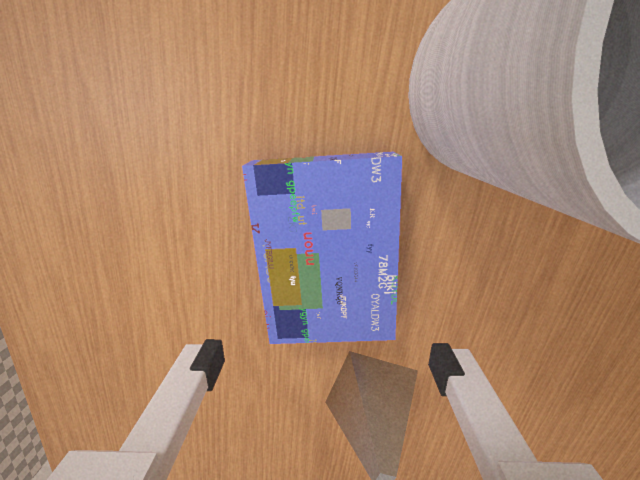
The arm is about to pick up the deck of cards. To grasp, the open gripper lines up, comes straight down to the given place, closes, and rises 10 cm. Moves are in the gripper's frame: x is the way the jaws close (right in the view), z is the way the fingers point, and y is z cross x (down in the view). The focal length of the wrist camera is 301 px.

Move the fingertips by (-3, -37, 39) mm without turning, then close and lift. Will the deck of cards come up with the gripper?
Yes.

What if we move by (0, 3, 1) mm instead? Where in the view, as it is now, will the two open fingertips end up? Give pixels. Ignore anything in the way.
(225, 354) and (428, 357)
